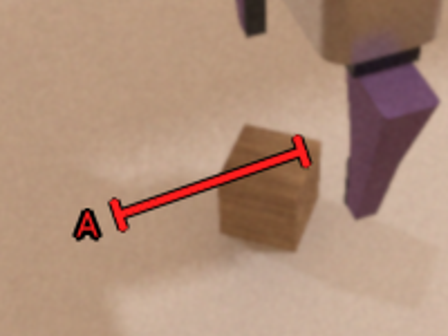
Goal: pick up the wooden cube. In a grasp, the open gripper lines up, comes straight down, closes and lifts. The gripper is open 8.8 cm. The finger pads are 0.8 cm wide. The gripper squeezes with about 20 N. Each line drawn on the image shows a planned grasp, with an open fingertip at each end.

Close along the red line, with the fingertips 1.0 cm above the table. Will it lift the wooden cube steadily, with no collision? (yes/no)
no
